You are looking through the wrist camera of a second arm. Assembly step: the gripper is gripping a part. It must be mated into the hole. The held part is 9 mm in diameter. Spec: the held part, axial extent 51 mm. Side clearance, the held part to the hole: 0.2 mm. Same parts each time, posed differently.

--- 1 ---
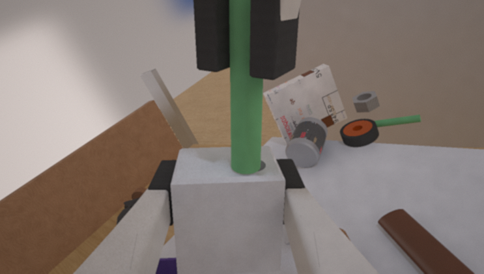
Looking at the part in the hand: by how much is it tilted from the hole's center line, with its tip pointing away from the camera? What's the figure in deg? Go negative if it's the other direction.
4

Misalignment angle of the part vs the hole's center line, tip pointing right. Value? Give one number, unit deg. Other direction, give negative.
0

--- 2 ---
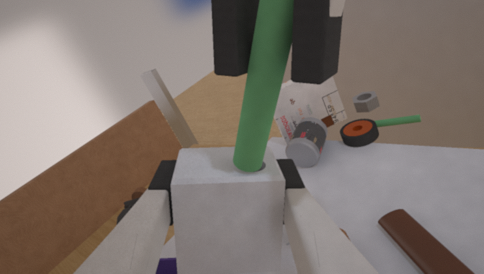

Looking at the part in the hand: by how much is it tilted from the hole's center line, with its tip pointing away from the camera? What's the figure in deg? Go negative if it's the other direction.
16

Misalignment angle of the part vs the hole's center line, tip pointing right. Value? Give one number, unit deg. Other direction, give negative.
-8

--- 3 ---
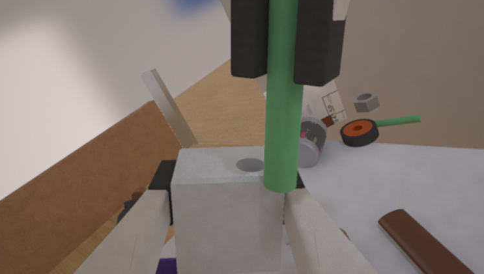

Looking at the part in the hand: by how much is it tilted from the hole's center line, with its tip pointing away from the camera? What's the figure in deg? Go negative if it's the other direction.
0

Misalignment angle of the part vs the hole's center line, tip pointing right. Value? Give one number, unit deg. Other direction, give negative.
0

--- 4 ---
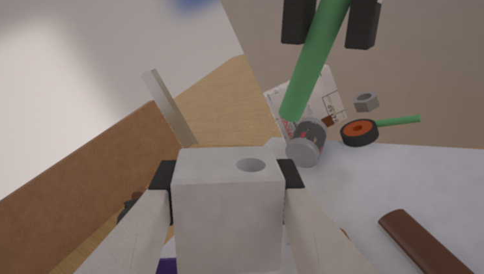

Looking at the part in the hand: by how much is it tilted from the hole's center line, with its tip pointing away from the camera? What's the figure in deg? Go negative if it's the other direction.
16

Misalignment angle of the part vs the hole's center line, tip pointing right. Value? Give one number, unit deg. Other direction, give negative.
-15

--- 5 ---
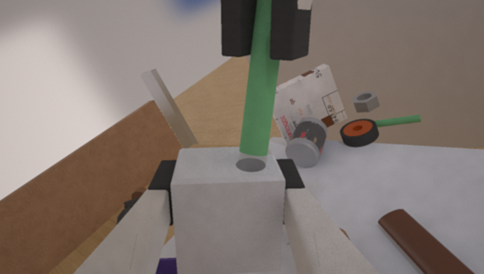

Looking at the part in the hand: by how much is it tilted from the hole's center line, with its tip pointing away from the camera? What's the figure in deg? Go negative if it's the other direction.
-12

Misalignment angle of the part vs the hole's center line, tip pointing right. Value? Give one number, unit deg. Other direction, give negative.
-6

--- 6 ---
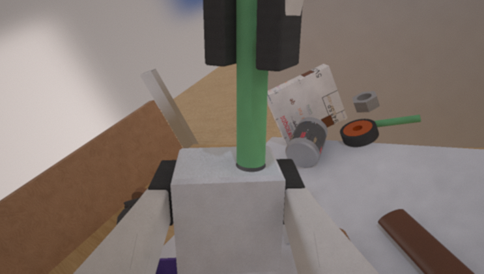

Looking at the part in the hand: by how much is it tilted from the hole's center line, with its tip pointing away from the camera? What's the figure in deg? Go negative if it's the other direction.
0

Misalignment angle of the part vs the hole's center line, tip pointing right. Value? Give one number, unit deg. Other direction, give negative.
0

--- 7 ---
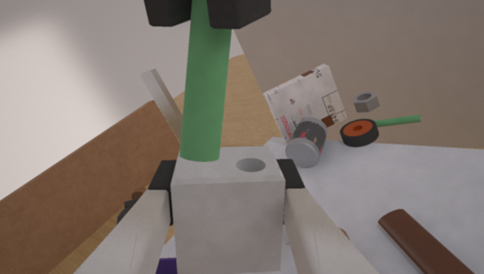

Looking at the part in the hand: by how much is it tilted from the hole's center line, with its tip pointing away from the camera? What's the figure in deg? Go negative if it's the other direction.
-12

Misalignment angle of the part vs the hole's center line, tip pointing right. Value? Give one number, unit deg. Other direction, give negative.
-6
